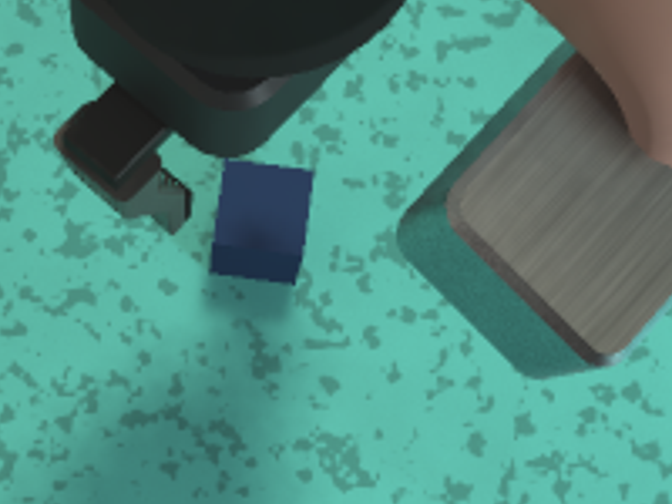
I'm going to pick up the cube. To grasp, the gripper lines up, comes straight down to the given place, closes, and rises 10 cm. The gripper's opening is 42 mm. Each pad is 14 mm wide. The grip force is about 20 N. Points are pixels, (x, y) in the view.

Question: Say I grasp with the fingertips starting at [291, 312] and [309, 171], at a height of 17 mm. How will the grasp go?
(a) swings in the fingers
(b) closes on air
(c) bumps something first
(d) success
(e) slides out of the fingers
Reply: d
